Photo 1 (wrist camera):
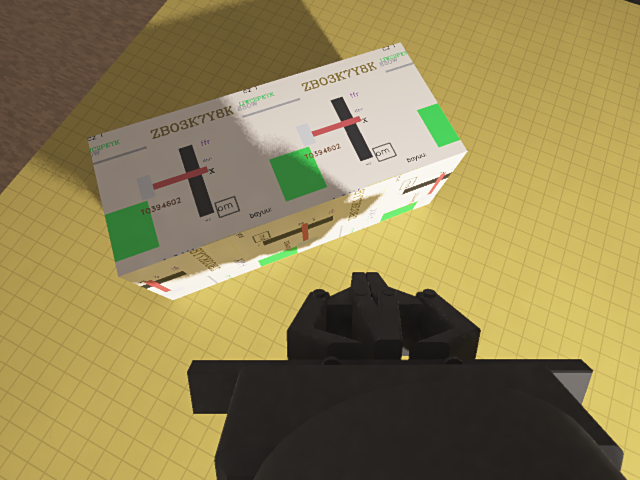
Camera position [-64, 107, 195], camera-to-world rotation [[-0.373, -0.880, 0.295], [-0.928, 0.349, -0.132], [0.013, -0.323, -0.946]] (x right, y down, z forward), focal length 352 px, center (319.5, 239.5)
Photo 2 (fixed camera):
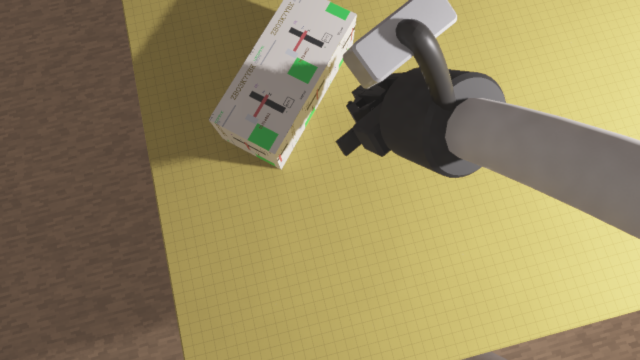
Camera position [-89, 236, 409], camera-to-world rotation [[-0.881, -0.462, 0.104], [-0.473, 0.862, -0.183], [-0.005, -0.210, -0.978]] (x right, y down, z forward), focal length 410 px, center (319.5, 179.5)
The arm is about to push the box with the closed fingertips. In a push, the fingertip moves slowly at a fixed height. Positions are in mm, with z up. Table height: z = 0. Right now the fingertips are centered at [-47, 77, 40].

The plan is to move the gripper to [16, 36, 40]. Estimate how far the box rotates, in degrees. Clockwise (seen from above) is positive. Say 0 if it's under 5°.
-20

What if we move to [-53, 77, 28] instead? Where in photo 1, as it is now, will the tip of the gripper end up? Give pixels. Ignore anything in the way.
[366, 313]

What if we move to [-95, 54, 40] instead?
[464, 384]

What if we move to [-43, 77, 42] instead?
[361, 287]

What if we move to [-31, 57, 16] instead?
[380, 261]
